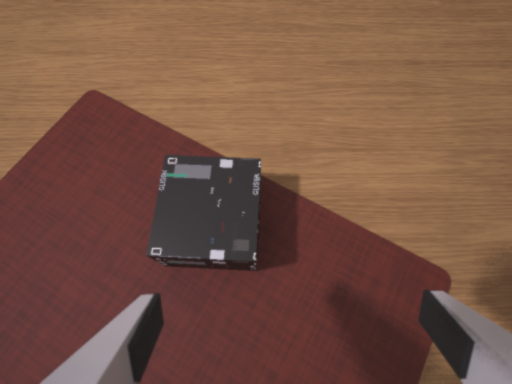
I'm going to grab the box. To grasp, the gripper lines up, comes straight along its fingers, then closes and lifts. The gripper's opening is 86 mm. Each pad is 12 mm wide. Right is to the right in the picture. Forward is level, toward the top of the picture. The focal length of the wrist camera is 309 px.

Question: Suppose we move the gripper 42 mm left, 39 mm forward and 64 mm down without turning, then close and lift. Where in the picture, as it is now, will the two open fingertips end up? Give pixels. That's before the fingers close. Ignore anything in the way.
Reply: (131, 240) and (280, 238)

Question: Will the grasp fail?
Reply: Yes

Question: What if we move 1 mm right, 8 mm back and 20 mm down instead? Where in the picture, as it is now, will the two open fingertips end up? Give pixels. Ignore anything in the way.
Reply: (178, 332) and (402, 330)

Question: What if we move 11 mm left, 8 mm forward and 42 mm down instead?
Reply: (167, 293) and (350, 291)
